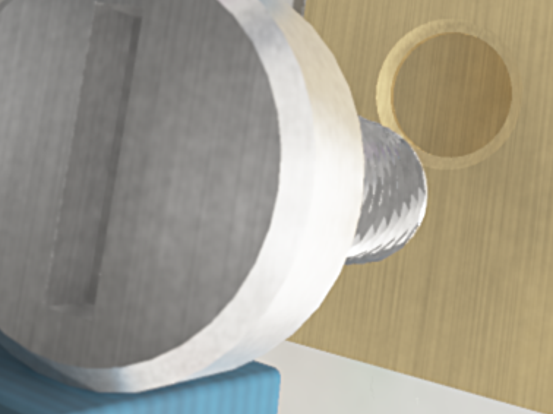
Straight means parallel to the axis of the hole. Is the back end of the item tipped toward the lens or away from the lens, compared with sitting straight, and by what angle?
Toward the lens, 8°
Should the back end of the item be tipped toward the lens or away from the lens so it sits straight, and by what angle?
Away from the lens, 8°
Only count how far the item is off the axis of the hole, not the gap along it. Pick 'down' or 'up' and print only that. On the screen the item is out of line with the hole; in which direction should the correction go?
up
